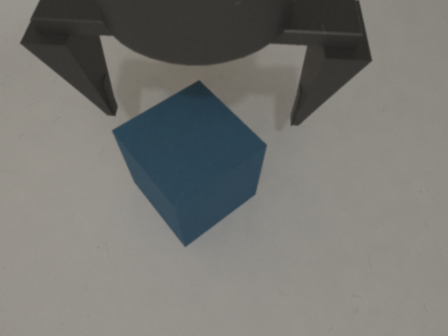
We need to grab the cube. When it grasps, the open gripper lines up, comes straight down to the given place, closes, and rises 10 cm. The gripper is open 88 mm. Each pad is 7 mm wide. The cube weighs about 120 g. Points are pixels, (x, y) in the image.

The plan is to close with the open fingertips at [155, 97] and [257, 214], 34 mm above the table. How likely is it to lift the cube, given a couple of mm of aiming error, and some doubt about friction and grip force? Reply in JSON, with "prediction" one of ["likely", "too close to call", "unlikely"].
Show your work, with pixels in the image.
Way in: clear.
The fingers overlap it by 17 mm from their tips.
Width at the pads: 50 mm
Once gripped, the pads press on it head-on.
Weight: about 120 g
Center of mass: [191, 166], 7 mm horizontally from the middle of where it's gripped
The pads can hold that.
Answer: {"prediction": "likely"}
